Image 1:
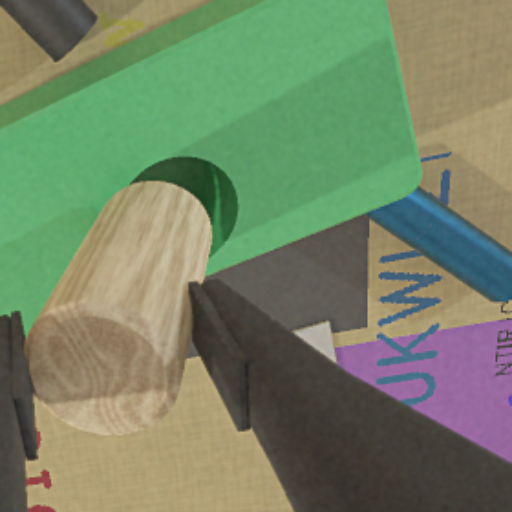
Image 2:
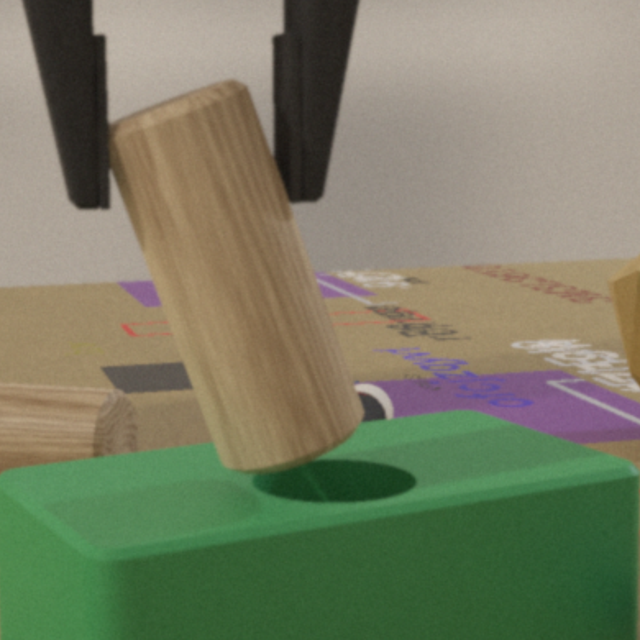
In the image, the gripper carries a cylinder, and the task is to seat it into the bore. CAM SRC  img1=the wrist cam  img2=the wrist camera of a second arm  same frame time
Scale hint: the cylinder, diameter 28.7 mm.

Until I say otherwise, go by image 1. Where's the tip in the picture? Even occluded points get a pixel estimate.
(153, 232)
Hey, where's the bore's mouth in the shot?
(177, 215)
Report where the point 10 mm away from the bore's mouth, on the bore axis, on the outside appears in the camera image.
(185, 227)
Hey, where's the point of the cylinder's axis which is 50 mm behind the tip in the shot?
(116, 325)
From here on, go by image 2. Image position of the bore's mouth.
(333, 480)
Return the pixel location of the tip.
(295, 445)
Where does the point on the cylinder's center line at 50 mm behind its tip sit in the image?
(205, 199)
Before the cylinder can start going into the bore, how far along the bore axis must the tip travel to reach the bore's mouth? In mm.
7.5 mm
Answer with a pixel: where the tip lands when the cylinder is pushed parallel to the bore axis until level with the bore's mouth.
(296, 483)
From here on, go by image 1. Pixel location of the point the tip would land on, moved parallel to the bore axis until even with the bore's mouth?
(148, 222)
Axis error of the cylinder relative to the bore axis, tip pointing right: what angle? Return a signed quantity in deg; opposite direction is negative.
18.8
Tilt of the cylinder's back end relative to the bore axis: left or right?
Left
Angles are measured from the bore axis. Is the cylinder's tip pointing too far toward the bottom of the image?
No
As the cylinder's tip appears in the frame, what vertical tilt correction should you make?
Tip tilted down
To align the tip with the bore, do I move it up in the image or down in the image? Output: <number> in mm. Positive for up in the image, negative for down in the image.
2.1
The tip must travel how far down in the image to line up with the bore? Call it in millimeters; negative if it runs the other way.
-2.1
